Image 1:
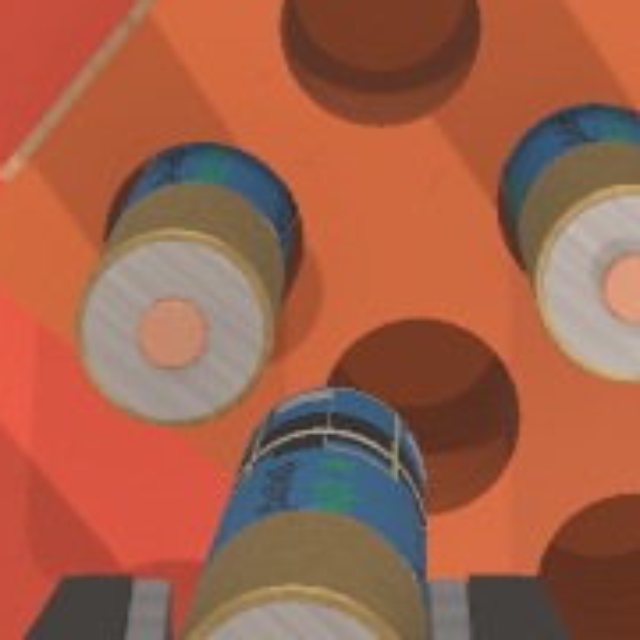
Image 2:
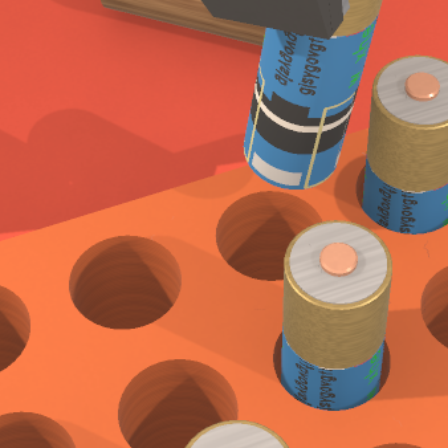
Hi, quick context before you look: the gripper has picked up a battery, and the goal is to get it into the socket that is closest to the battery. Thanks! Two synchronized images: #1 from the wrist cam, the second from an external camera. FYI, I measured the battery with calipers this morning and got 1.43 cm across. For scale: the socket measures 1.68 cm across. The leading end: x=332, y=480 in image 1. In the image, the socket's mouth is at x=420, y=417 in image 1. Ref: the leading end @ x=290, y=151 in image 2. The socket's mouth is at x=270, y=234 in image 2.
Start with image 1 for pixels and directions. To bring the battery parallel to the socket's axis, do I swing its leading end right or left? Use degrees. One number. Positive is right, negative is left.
-1.0
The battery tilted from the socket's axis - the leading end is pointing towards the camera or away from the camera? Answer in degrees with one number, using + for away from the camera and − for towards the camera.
+7.3
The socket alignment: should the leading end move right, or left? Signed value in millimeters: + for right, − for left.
+7
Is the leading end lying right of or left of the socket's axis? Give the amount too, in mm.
left, 7 mm
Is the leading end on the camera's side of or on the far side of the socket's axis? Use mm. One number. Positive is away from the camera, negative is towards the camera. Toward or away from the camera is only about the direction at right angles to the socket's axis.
+1
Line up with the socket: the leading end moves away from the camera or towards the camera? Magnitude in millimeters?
towards, 1 mm
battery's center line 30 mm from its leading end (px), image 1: x=312, y=605
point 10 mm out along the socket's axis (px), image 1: x=422, y=462
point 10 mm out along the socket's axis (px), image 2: x=271, y=194
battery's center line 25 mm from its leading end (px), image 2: x=316, y=44
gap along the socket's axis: 12 mm
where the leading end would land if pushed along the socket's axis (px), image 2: x=289, y=201
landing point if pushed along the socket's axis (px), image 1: x=336, y=423
